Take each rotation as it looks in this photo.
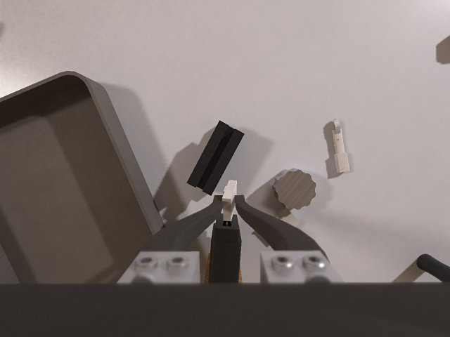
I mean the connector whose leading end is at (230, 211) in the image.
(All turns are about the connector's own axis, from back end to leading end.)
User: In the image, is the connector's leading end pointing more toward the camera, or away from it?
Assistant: Away
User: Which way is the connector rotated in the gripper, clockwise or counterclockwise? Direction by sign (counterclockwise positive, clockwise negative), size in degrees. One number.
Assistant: -10
